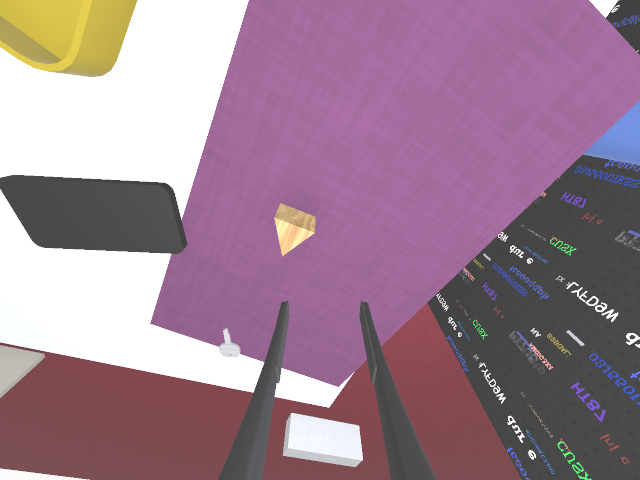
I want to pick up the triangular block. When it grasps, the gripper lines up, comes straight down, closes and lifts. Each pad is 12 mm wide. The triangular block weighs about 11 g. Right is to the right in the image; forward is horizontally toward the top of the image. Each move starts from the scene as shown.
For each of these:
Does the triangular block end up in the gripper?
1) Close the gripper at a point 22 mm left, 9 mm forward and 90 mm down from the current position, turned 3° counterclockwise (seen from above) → Yes.
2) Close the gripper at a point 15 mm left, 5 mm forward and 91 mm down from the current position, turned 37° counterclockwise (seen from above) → No.
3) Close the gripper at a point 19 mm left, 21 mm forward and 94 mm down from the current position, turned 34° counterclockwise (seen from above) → No.
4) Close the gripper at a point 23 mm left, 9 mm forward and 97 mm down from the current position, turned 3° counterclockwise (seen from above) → Yes.
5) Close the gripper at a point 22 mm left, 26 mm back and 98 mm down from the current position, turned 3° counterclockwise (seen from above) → No.
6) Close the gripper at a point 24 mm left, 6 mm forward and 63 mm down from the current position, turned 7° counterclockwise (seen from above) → No.
